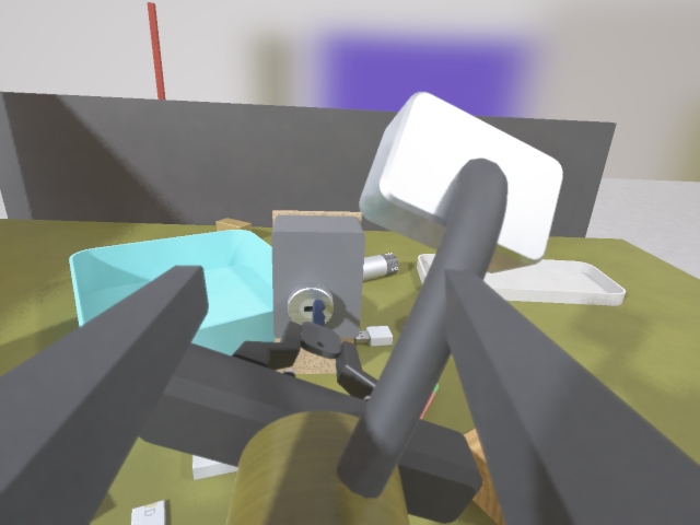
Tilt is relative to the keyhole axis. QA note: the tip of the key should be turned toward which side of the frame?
Left
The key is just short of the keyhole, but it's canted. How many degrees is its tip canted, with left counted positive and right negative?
-2°
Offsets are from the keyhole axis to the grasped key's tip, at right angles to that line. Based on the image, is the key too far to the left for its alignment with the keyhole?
No
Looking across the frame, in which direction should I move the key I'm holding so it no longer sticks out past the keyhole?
To the left.
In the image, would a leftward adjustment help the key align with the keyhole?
Yes
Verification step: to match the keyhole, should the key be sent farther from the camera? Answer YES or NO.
YES
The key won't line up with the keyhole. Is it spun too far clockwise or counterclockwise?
It's spun 22° too far clockwise.
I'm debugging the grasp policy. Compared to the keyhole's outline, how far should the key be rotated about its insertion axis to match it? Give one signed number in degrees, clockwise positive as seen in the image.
-22°
